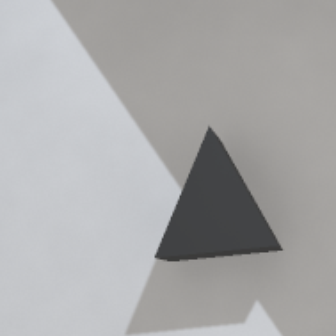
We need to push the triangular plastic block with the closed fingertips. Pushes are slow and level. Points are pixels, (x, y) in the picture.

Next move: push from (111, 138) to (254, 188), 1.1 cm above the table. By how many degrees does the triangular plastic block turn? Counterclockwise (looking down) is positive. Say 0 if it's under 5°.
-57
